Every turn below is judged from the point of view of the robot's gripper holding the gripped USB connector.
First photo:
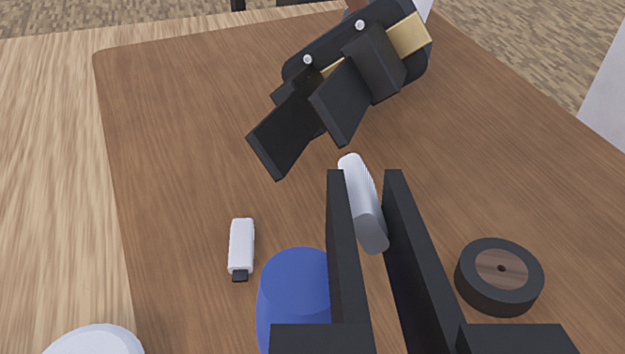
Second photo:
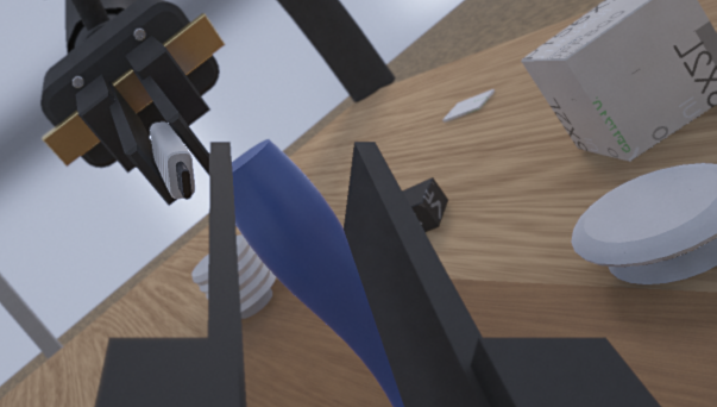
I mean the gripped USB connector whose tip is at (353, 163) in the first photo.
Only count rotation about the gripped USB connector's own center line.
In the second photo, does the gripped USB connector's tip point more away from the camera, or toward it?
Toward

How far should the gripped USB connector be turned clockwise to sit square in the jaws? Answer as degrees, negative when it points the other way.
30
